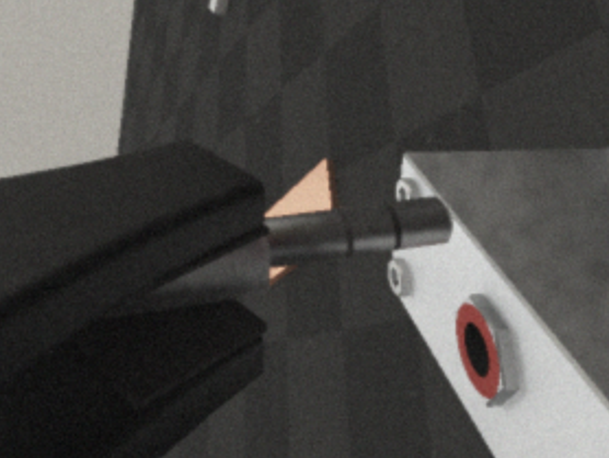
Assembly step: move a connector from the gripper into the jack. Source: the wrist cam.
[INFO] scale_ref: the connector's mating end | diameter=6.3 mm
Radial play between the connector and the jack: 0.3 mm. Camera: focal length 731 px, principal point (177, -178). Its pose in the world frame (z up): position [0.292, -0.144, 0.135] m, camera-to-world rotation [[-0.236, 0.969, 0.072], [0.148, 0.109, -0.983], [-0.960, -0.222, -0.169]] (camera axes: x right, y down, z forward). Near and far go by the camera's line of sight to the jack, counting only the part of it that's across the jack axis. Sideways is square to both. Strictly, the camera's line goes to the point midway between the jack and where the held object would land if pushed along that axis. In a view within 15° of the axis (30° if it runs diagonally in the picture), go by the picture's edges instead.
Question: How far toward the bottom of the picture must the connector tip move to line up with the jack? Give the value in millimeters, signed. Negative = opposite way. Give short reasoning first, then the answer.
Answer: Tip at (444, 218), jack at (476, 349)
Gap along the axis ≈ 7.5 mm
Pushed straight in, it lands at (490, 216)
Its miss has a component of 133.6 px toward the top of the picture
Scale that way ≈ 7.91 px/mm
Offset = 133.6 / 7.91 = 16.9 mm
Final answer: 16.9
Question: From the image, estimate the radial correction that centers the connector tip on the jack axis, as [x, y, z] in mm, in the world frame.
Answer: [21.2, 0.4, -3.8]
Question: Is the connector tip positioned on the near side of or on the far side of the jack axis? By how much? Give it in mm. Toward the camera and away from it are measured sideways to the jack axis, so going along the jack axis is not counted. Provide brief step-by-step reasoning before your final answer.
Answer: Tip at (444, 218), jack at (476, 349)
Gap along the axis ≈ 7.5 mm
Pushed straight in, it lands at (490, 216)
Its miss has a component of 43.6 px to the near side
Scale that way ≈ 3.27 px/mm
Offset = 43.6 / 3.27 = 13.3 mm
Final answer: Near side, 13.3 mm
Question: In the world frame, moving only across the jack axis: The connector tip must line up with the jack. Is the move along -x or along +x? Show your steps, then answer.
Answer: Move toward the bottom of the picture ≈ 16.9 mm, along [0.76, 0.63, -0.13]
Move to the far side ≈ 13.3 mm, along [0.62, -0.77, -0.11]
x: 16.9 × 0.76 + 13.3 × 0.62 = 21.1 mm
Final answer: +x
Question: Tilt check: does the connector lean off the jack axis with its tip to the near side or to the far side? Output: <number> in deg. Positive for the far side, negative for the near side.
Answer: 2
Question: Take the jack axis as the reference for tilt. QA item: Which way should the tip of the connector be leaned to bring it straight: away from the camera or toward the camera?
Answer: The tip should be leaned 2° toward the camera.
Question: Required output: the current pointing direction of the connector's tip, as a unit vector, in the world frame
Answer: [-0.21, -0.08, -0.97]
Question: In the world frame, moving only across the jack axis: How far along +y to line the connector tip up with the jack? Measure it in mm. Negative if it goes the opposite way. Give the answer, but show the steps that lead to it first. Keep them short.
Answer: Move toward the bottom of the picture ≈ 16.9 mm, along [0.76, 0.63, -0.13]
Move to the far side ≈ 13.3 mm, along [0.62, -0.77, -0.11]
y: 16.9 × 0.63 + 13.3 × -0.77 = 0.4 mm
Final answer: 0.4
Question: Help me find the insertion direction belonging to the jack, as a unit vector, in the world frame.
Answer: [-0.17, 0.00, -0.98]
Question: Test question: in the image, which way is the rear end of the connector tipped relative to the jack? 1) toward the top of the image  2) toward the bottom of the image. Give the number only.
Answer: 2
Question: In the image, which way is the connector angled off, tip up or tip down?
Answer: Tip up
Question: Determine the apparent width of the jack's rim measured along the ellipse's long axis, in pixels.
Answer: 57 px
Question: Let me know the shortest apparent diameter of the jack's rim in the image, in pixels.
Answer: 21 px
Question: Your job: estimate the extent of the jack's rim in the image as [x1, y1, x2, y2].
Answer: [464, 321, 489, 377]
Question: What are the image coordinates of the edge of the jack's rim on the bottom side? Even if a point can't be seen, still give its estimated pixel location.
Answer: (482, 377)
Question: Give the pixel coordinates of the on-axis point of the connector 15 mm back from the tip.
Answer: (353, 231)
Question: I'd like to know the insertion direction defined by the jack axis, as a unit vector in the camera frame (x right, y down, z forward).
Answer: [0.99, 0.05, 0.15]
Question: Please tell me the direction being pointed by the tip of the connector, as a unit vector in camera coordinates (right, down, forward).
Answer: [0.97, 0.00, 0.23]
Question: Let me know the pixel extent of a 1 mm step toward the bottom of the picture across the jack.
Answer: 8.1
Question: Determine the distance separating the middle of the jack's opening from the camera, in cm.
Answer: 14.7 cm
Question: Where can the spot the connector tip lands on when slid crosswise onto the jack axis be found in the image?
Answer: (431, 352)
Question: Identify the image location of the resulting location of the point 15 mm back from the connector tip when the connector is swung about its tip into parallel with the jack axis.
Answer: (349, 222)
